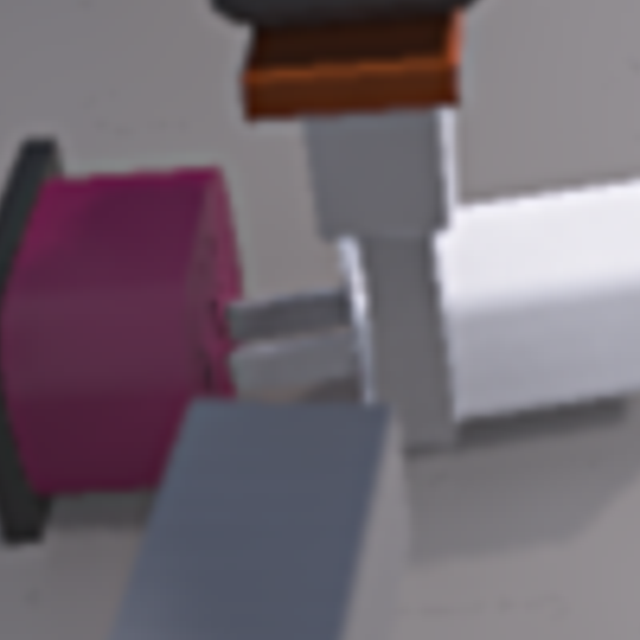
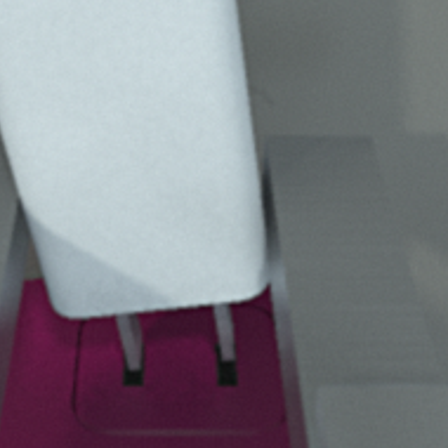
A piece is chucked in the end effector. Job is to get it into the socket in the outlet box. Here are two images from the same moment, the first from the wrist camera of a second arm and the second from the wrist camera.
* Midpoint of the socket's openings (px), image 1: [212, 344]
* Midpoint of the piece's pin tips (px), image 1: [228, 348]
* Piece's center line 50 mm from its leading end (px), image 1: [562, 297]
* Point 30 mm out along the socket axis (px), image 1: [414, 330]
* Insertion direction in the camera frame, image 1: [-1.00, 0.07, -0.07]
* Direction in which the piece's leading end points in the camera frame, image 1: [-0.97, 0.15, -0.19]
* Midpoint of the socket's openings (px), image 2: [180, 364]
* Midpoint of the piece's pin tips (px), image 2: [181, 348]
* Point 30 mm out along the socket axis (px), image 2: [182, 194]
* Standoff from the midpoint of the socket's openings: 2 mm
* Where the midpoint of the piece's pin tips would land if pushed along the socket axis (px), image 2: [181, 360]
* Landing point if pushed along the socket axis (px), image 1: [213, 349]
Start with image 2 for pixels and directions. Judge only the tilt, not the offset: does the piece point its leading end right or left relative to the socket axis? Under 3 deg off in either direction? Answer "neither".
Right
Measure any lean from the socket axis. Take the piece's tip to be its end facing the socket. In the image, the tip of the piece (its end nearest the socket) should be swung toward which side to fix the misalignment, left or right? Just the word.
left
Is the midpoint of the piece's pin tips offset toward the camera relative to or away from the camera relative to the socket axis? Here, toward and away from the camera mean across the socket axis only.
Away
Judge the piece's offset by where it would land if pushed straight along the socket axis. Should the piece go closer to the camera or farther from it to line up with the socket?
Closer
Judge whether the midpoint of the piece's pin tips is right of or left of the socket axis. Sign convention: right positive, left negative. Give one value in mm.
0
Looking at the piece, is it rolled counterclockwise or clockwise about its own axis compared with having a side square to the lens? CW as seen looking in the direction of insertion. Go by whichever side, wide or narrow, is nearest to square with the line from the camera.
Clockwise
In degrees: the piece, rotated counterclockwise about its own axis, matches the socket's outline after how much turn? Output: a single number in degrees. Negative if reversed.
0
